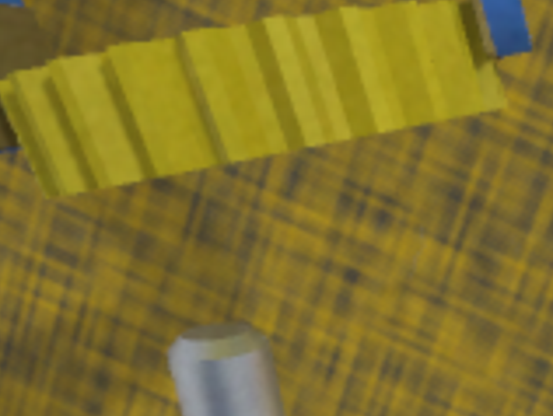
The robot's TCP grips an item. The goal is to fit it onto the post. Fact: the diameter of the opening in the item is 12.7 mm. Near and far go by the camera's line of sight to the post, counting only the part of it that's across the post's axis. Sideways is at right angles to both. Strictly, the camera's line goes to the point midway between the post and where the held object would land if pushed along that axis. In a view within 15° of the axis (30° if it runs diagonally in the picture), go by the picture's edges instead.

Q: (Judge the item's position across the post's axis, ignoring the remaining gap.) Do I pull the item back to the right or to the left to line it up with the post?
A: left
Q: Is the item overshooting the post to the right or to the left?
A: right
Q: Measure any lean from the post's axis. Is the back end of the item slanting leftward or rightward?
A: It slants leftward.
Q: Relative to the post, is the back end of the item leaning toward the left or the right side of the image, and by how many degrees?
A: Toward the left side, 8 degrees
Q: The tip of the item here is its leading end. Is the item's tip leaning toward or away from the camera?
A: It's leaning toward the camera.
